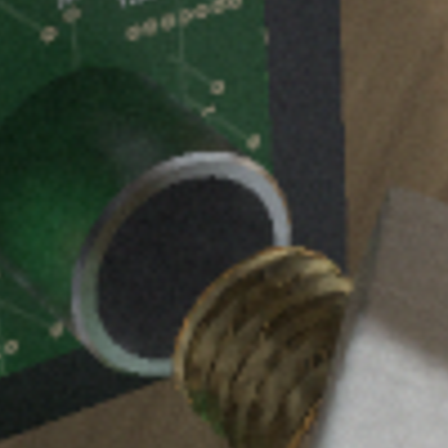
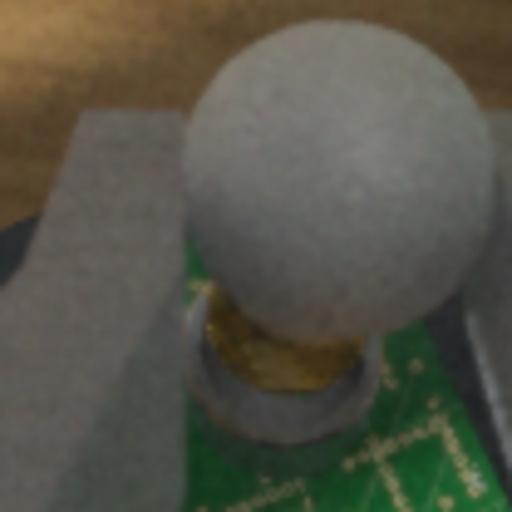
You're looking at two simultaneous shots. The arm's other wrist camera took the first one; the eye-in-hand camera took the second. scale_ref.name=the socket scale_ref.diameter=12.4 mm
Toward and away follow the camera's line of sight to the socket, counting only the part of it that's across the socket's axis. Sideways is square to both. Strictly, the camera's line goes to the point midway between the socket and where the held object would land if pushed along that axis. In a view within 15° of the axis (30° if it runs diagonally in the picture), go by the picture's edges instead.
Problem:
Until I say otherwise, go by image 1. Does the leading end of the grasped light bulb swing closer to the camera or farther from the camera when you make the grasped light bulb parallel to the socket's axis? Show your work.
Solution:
If it were straight, the grasped light bulb would be seen about 44° from end-on
It's seen about 53° from end-on
Its back end leans 53 - 44 = 9° farther from the camera, so its leading end points closer to the camera
Answer: farther
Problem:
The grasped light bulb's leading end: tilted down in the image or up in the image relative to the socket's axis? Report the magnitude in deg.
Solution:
2° up
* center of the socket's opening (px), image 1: [187, 269]
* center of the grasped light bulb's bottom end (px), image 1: [252, 325]
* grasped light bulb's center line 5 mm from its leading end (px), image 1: [301, 374]
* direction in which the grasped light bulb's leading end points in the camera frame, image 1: [-0.61, -0.58, 0.54]
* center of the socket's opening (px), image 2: [283, 345]
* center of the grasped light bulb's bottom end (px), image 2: [285, 319]
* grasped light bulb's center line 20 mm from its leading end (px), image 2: [326, 208]
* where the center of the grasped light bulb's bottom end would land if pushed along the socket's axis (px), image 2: [283, 342]
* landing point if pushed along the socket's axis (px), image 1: [189, 269]
